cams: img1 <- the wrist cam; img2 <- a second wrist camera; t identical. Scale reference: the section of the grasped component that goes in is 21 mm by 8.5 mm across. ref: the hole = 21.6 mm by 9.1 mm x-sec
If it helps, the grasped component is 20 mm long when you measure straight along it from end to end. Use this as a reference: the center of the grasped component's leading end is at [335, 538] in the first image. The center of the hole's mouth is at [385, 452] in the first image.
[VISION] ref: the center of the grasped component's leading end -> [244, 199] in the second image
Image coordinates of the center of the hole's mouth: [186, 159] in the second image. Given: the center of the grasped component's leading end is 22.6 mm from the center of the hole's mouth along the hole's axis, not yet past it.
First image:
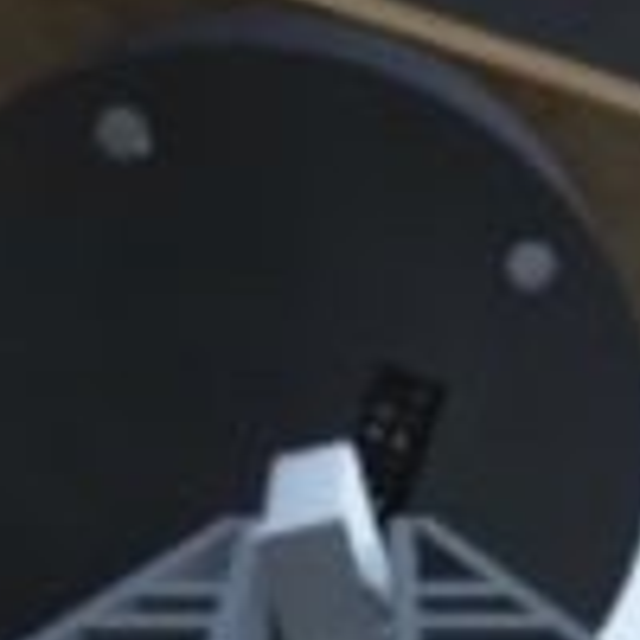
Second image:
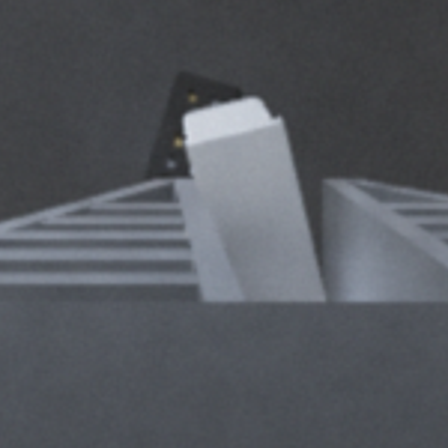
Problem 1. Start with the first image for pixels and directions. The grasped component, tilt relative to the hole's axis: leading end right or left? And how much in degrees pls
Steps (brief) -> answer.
Leading end at [335, 538]
10 mm back along its center line: [332, 582]
If it were straight, that would be at [332, 582]
The difference has a component of 0.0 px right
At about 9.88 px/mm, that's 0.0 / 9.88 = 0.0 mm
Its tail end leans asin(0.0 / 10) = 0° that way
Final answer: 0 degrees
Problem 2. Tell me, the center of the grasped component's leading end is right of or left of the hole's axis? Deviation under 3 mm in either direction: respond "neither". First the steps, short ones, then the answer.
Leading end at [335, 538], hole at [385, 452]
Gap along the axis ≈ 22.6 mm
Pushed straight in, it lands at [341, 456]
Its miss has a component of 44.3 px left
Scale that way ≈ 8.27 px/mm
Offset = 44.3 / 8.27 = 5.4 mm
Final answer: left
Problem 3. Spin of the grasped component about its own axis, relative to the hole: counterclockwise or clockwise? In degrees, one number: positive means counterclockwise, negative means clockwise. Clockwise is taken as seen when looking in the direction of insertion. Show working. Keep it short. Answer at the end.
Across its leading end, its midline runs from [297, 547] to [374, 530]
Matched to the hole, that would run from [297, 527] to [373, 549]
So it's rolled about 31° counterclockwise
Final answer: 31
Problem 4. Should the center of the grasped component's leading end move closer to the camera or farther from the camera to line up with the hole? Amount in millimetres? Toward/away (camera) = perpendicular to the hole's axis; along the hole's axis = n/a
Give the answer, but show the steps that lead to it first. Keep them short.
The first image: leading end at [335, 538], hole at [385, 452]
The second image: leading end at [244, 199], hole at [186, 159]
Let g be the gap along the axis, d the offset away from the first image's camera, and s the offset to the right in the first image
s ≈ -5.4 mm
In the first image it looks 9.2 mm out along the axis: 0.39 g + 0.92 d + 0.04 s = 9.2
In the second image it looks 5.2 mm out along the axis: 0.21 g - 0.96 d - 0.21 s = 5.2
Solving: g = 22.5 mm, d = 0.7 mm
Final answer: closer, 0.7 mm
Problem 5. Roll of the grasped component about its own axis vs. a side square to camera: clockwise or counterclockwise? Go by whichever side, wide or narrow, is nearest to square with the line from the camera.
counterclockwise
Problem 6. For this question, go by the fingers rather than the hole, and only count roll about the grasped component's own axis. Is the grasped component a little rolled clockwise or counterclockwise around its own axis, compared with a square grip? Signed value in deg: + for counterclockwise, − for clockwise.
14
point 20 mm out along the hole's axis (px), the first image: [385, 523]
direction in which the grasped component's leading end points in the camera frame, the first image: [0.00, -0.46, 0.89]
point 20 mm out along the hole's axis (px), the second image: [193, 198]
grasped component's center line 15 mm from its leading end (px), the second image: [258, 238]
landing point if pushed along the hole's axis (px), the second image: [228, 155]
